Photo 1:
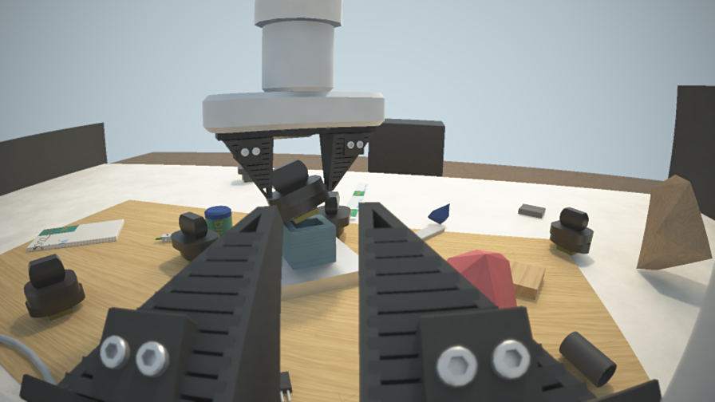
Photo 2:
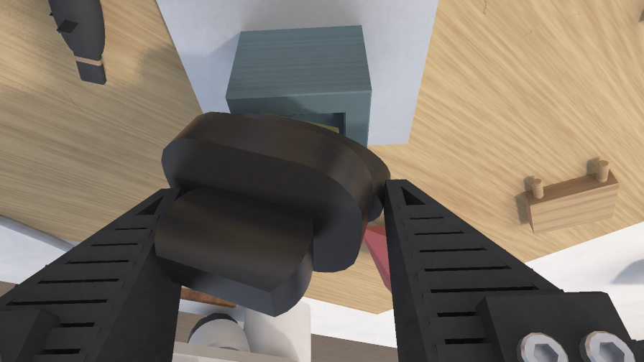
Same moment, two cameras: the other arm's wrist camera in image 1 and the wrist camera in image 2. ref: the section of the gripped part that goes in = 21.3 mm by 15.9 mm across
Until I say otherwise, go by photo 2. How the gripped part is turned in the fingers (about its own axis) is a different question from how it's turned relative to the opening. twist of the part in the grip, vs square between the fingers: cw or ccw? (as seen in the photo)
cw
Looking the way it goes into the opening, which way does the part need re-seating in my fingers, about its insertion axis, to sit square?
Counterclockwise
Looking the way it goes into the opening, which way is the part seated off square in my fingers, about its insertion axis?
Clockwise
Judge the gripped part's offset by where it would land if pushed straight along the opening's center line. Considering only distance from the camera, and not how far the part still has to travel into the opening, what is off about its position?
It is too close to the camera
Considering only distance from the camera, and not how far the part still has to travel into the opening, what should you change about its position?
Move it farther from the camera
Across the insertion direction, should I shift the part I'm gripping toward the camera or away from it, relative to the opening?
I should shift it away from the camera.
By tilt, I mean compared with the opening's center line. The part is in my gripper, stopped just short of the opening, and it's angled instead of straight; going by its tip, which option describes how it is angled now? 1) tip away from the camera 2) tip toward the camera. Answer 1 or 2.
1
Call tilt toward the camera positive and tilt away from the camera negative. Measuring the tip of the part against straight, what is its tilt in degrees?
-6°
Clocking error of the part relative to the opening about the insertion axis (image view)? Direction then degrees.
CW 2 deg
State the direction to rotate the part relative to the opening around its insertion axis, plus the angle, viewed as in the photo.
counterclockwise, 2°
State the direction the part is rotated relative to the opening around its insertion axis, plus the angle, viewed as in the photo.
clockwise, 2°
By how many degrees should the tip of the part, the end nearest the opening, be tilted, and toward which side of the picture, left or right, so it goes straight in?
20° to the left
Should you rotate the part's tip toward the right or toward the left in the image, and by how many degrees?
Toward the left, 20°
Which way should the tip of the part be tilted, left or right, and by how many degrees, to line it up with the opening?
Left, 20 degrees
